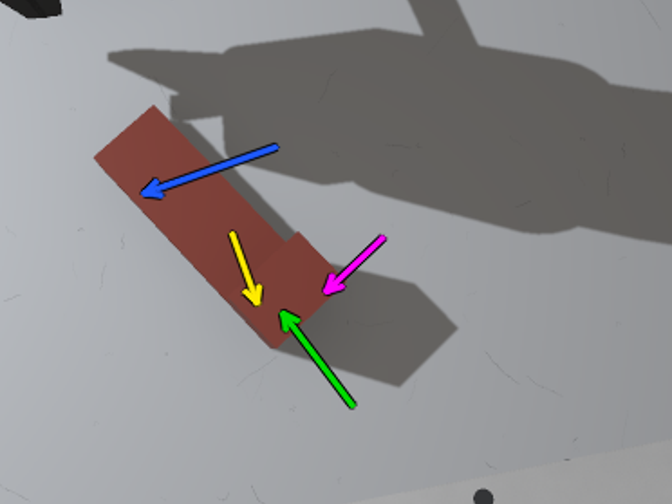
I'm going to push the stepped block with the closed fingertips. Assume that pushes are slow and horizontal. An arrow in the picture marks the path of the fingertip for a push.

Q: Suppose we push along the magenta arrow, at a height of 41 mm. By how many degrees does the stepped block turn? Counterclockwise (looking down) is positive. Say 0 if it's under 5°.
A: -13
